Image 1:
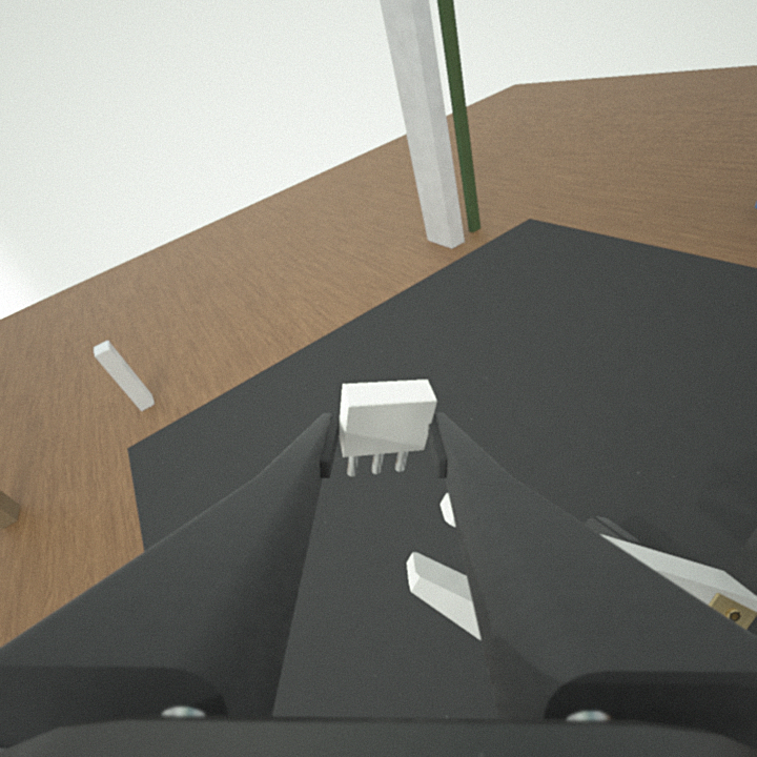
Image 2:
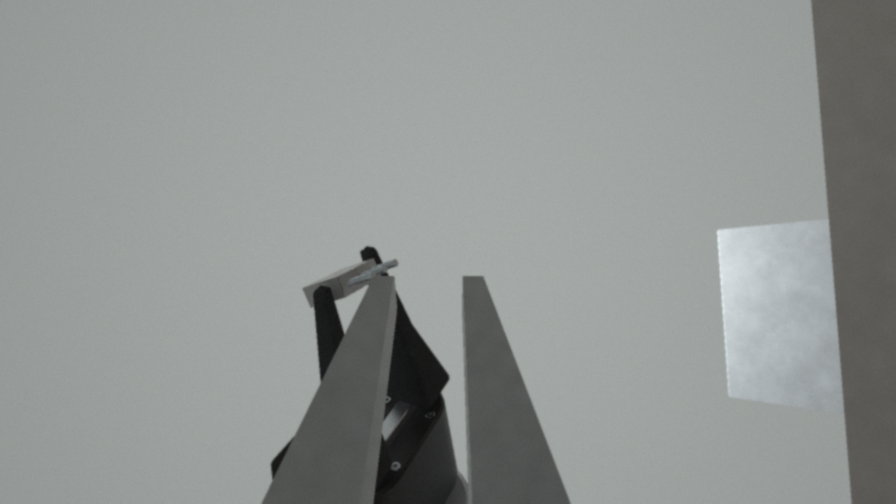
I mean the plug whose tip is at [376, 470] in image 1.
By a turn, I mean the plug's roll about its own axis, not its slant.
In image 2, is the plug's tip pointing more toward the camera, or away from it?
Toward
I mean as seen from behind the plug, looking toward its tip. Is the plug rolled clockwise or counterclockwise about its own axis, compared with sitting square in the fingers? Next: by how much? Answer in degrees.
12° counterclockwise
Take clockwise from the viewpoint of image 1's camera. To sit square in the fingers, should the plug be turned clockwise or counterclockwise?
Clockwise
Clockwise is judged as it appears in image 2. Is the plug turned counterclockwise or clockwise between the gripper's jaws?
Clockwise
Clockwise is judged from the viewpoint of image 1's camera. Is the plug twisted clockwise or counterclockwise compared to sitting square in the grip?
Counterclockwise
